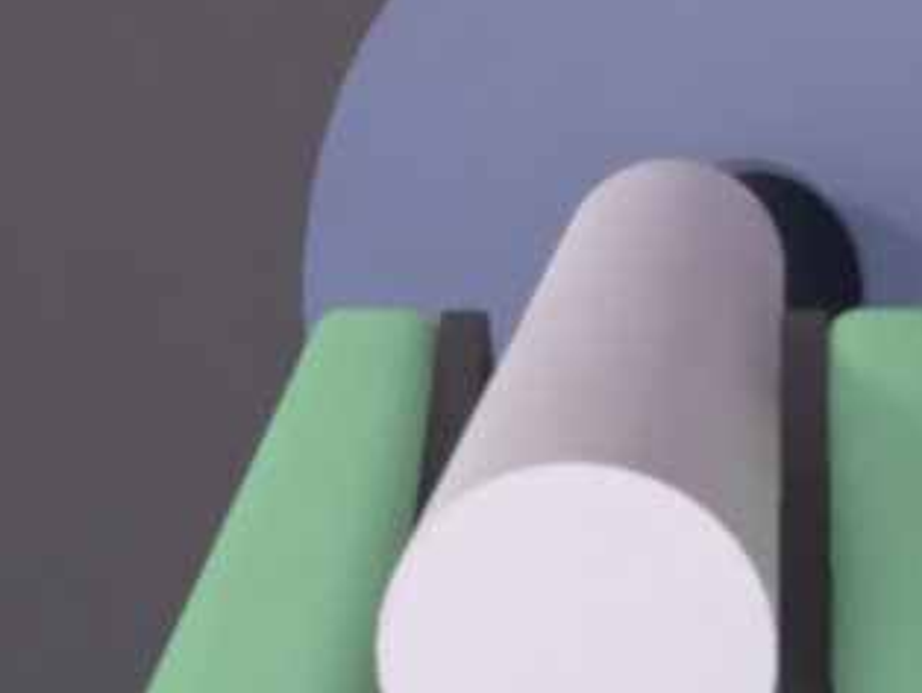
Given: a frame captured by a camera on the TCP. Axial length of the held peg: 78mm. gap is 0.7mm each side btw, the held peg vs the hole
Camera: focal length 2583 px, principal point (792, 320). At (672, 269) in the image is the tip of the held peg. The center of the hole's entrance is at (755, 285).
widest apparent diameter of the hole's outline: 227 px
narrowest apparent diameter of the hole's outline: 192 px
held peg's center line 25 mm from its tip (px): (652, 349)
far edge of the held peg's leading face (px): (570, 309)
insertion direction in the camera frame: [0.49, -0.17, 0.86]
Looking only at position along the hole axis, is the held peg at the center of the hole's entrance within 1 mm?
no
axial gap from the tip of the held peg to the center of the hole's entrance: 11.7 mm
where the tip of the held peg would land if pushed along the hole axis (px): (760, 244)
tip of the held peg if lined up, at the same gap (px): (668, 312)
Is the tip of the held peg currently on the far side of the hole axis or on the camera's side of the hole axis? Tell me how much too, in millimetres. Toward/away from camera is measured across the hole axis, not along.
1.3 mm to the camera's side
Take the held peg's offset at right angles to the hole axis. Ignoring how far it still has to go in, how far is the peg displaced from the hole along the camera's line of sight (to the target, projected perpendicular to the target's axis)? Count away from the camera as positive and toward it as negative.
-1.3 mm
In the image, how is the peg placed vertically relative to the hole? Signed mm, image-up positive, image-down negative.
+2.7 mm
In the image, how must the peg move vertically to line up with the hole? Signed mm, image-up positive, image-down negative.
-2.7 mm
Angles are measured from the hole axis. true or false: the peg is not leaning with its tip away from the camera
false
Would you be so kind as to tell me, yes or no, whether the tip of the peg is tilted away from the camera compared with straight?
Yes
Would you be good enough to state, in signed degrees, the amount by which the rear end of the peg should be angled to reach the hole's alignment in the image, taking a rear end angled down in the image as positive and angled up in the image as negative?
-10°
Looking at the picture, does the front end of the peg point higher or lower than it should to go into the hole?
higher
